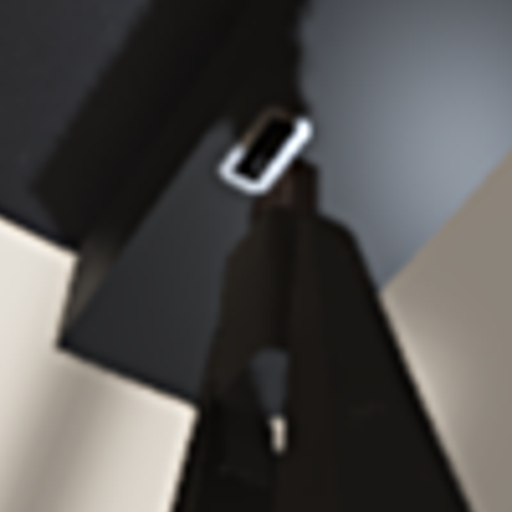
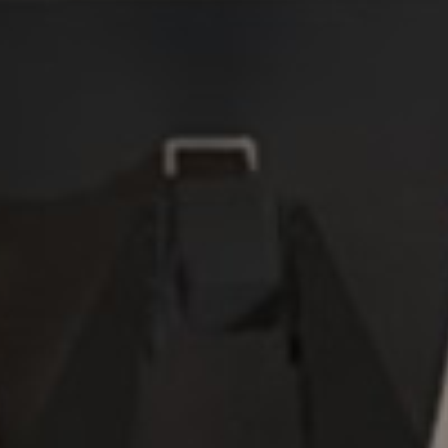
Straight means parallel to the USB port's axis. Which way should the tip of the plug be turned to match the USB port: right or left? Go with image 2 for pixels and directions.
Right

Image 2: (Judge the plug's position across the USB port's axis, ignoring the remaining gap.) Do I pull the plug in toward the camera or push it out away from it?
Push it out away from the camera, 3.4 mm.
